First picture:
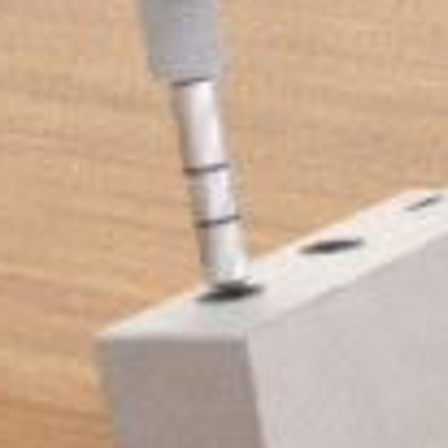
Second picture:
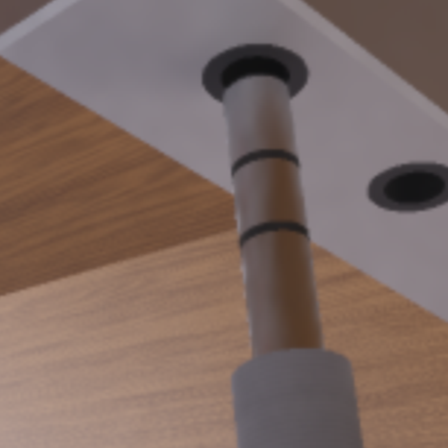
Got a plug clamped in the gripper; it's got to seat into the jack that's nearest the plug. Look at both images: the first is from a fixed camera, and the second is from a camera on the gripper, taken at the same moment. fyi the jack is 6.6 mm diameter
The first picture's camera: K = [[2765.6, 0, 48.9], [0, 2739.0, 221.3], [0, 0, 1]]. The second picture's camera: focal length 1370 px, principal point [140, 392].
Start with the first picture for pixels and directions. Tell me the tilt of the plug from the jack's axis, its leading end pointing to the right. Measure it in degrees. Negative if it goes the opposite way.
1

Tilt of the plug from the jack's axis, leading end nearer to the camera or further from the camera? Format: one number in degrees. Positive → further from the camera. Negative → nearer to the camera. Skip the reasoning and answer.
-4

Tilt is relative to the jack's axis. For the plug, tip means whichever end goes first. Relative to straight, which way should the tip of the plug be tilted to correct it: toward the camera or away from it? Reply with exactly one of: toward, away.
away

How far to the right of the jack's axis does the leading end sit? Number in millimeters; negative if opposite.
0

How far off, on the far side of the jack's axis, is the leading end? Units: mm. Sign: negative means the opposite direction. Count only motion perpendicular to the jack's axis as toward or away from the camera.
0
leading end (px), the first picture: [228, 285]
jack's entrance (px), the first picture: [230, 294]
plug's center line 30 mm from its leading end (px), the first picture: [189, 77]
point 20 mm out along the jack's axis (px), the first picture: [207, 156]
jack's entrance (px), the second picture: [255, 77]
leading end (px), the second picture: [254, 88]
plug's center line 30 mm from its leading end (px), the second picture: [291, 374]
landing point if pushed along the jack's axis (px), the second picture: [254, 76]
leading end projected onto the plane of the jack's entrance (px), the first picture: [229, 294]
